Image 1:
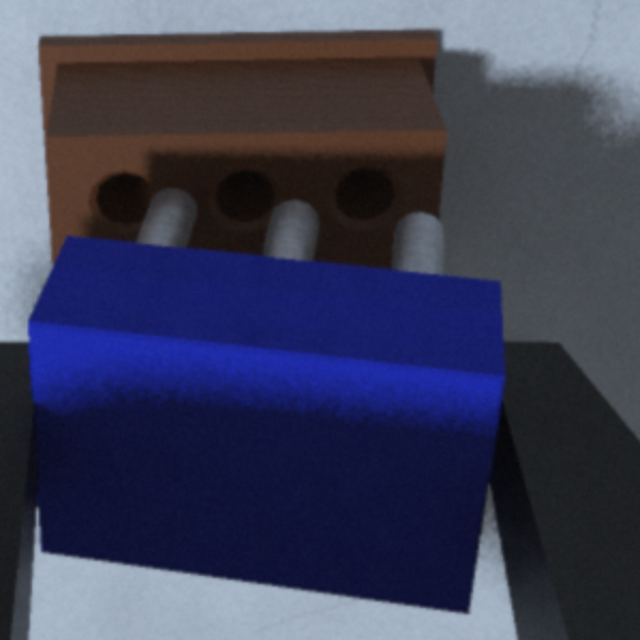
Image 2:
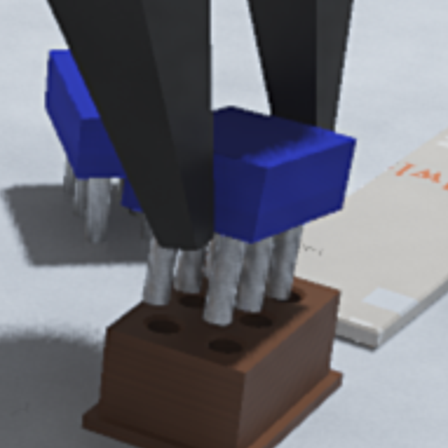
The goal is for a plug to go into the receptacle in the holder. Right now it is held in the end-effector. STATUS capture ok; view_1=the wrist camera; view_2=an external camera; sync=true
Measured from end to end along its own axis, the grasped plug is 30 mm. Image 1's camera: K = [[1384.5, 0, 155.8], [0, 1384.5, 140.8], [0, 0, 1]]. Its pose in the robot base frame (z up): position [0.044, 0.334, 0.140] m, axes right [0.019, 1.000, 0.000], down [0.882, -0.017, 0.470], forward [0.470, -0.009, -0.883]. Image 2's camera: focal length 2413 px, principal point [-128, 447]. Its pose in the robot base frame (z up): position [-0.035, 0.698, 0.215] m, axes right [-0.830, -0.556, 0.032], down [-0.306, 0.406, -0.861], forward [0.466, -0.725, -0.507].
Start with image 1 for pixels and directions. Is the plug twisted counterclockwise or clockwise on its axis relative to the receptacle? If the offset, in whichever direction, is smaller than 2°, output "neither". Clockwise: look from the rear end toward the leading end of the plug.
neither
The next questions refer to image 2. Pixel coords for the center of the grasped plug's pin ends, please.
[216, 297]
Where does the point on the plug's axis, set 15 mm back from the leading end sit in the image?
[232, 215]
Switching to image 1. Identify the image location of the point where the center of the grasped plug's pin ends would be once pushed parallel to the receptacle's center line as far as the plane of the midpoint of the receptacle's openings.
[288, 250]
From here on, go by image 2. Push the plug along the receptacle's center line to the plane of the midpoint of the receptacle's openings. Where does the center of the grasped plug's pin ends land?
[214, 317]
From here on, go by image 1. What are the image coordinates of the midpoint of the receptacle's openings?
[244, 251]
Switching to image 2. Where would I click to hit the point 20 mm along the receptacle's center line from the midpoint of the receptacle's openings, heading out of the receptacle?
[238, 206]
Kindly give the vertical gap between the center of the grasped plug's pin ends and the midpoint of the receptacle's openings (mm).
4.0
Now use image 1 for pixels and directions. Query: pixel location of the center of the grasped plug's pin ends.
[292, 271]
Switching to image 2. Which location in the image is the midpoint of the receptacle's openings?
[225, 308]
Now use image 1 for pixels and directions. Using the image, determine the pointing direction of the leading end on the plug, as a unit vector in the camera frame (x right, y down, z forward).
[0.19, -0.47, 0.86]
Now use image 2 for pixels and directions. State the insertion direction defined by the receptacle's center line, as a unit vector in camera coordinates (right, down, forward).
[-0.03, 0.86, 0.51]
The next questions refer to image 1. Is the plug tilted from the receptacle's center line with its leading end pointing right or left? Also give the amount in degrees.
11° right
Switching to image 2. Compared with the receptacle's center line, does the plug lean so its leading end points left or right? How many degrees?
4° left
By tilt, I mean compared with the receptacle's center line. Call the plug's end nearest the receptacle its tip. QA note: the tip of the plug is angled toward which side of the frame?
Left
